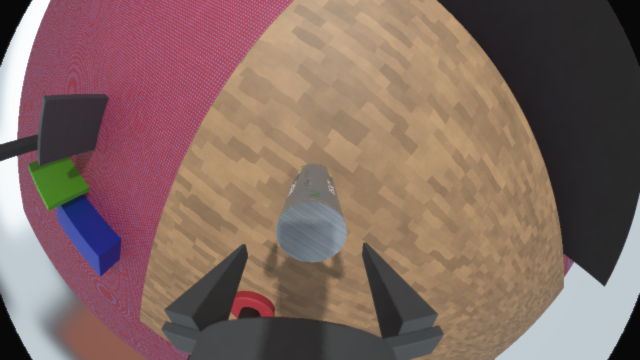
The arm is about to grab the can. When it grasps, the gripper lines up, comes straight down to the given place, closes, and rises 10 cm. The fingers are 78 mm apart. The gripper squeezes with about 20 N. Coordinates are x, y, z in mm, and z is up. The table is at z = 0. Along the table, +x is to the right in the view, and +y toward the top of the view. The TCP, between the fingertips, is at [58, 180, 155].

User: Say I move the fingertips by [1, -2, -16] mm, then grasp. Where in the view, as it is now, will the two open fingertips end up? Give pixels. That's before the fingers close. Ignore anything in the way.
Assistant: [254, 240] and [359, 238]

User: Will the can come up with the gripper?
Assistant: No.

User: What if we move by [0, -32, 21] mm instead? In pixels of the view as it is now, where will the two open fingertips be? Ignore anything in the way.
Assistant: [247, 303] and [363, 303]

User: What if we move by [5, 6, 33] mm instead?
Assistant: [238, 275] and [385, 273]

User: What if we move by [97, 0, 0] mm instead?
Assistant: [388, 248] and [474, 235]

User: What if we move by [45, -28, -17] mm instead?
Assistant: [313, 267] and [406, 259]
